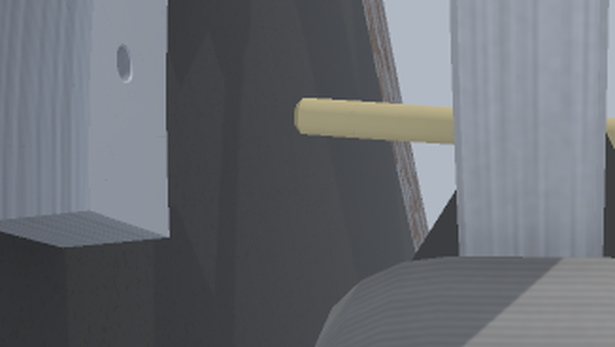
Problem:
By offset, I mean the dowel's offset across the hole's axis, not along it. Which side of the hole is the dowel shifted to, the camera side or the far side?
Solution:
The camera side, 6 mm.
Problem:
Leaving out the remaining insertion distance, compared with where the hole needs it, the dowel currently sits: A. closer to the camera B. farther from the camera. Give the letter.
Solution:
A
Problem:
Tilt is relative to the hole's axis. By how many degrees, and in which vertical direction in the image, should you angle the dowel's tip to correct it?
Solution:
10° down
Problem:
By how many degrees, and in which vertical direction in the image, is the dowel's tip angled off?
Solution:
10° up
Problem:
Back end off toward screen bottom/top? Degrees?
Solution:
Toward screen bottom, 10°
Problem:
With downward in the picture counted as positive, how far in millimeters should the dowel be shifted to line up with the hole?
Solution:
-15 mm
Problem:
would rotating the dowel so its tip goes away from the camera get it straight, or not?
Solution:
no
